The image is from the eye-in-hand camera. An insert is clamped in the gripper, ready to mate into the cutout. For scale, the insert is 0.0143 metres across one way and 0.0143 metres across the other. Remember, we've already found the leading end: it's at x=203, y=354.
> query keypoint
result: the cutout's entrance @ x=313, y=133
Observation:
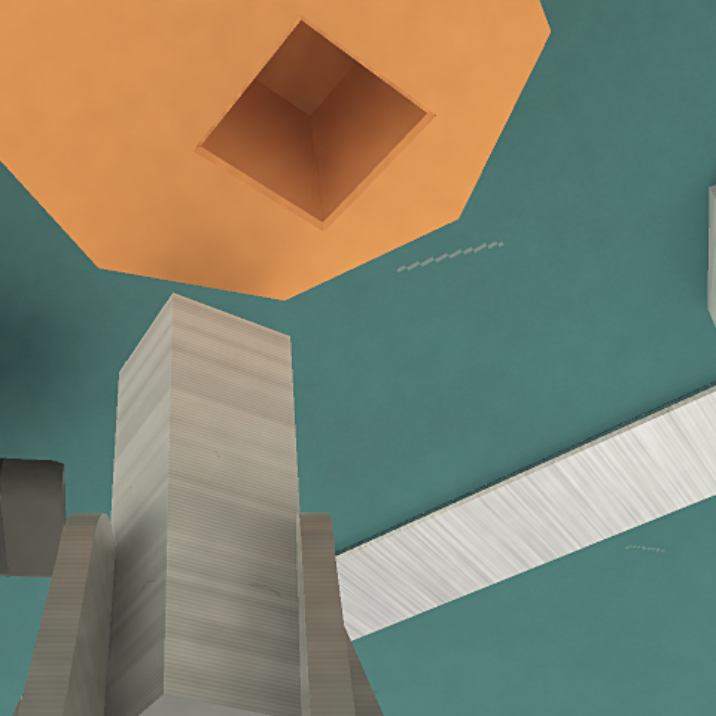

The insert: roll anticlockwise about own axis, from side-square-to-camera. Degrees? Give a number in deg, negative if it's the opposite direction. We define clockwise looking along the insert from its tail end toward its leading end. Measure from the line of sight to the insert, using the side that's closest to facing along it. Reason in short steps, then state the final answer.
Across its leading end, its midline runs from x=144, y=334 to x=258, y=374
Square to the camera, that would run from x=139, y=353 to x=266, y=355
So it's rolled about 27° clockwise
So: -27
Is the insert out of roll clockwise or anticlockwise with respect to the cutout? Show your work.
Across its leading end, its midline runs from x=144, y=334 to x=258, y=374
Matched to the cutout, that would run from x=149, y=328 to x=253, y=379
So it's rolled about 8° anticlockwise
So: anticlockwise
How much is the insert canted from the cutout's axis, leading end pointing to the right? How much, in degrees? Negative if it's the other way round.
1
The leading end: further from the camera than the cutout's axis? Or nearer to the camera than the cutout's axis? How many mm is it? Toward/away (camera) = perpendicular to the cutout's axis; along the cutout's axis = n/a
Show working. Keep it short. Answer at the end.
Leading end at x=203, y=354, cutout at x=313, y=133
Gap along the axis ≈ 8.3 mm
Pushed straight in, it lands at x=202, y=304
Its miss has a component of 162.7 px further from the camera
Scale that way ≈ 7.54 px/mm
Offset = 162.7 / 7.54 = 21.6 mm
So: further, 21.6 mm
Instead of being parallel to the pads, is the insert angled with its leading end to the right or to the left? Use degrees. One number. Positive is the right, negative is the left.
-1
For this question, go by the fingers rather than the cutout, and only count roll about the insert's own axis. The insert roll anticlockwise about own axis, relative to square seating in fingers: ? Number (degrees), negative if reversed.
-29
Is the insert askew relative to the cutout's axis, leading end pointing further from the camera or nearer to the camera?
nearer
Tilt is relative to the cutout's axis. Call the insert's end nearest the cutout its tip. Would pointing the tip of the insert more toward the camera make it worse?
Yes
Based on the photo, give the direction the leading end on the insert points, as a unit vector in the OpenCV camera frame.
[-0.03, -0.85, 0.53]
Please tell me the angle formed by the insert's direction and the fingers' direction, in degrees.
9°
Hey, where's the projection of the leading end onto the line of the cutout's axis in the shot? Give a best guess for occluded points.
x=319, y=184
